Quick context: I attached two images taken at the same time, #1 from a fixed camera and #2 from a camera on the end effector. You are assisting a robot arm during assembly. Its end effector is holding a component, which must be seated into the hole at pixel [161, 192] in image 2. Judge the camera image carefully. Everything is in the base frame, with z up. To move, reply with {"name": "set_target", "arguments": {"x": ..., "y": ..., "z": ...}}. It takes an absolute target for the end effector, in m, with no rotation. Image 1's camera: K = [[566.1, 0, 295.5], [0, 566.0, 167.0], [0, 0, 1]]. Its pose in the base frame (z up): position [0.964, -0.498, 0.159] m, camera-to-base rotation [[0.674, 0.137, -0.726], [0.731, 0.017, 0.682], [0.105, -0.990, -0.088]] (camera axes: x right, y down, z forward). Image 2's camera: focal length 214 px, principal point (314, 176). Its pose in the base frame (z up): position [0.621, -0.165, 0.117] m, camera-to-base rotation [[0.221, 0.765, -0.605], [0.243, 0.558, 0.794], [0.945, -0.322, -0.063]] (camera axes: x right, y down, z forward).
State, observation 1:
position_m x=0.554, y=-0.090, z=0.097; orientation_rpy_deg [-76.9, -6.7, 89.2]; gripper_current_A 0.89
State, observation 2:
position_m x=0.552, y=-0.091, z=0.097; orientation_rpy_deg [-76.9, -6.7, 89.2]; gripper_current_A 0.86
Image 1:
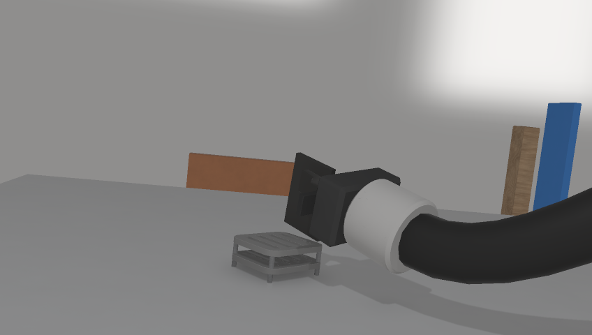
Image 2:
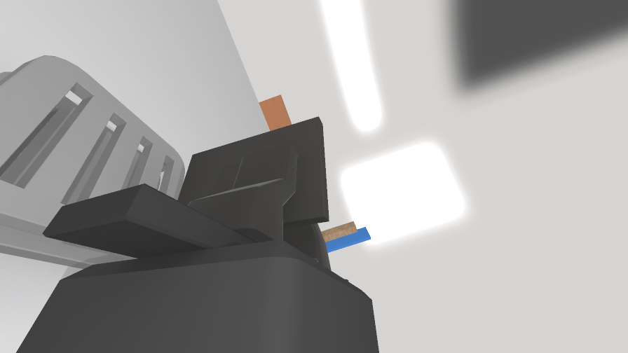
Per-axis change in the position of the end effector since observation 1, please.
x=-0.002, y=-0.001, z=0.000

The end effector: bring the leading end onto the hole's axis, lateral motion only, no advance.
{"name": "set_target", "arguments": {"x": 0.550, "y": -0.097, "z": 0.097}}

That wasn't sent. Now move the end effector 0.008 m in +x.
{"name": "set_target", "arguments": {"x": 0.560, "y": -0.091, "z": 0.097}}
